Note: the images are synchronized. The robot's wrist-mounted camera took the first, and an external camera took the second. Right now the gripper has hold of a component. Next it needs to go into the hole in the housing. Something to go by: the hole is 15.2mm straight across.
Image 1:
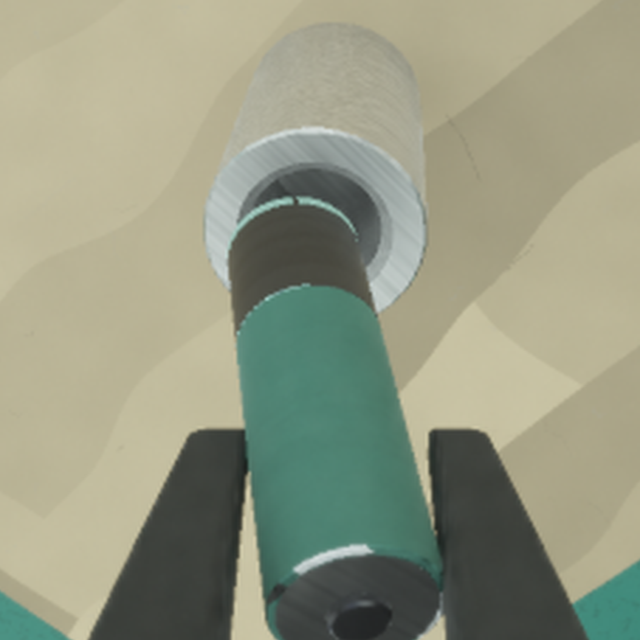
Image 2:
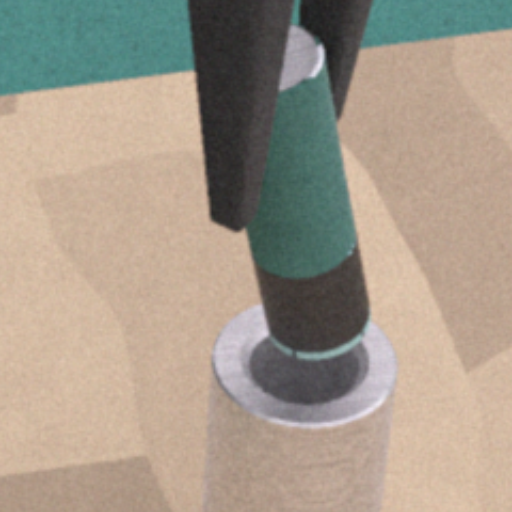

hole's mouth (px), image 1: [314, 234]
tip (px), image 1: [292, 251]
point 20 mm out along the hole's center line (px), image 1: [301, 320]
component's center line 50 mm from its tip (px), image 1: [358, 611]
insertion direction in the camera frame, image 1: [0.05, -0.60, 0.80]
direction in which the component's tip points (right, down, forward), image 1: [-0.13, -0.70, 0.70]
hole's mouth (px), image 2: [304, 359]
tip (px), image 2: [319, 321]
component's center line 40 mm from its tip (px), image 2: [277, 114]
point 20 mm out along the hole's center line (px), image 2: [314, 252]
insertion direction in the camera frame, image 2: [0.02, 0.72, 0.69]
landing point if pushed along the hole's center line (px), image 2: [316, 353]
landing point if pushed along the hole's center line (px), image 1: [296, 228]
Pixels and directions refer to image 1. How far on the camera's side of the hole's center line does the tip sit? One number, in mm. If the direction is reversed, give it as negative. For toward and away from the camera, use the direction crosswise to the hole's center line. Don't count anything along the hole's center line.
0.4
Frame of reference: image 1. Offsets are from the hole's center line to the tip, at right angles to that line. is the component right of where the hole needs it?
no
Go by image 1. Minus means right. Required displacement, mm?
-2.1 mm
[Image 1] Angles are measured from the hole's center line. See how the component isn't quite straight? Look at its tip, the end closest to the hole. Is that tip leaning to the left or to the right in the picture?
Left
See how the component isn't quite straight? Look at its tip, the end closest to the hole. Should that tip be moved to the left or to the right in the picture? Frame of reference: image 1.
Right
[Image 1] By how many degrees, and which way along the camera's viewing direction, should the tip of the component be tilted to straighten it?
6° away from the camera
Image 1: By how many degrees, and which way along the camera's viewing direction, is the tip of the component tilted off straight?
6° toward the camera
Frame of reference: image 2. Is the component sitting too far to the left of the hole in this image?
No
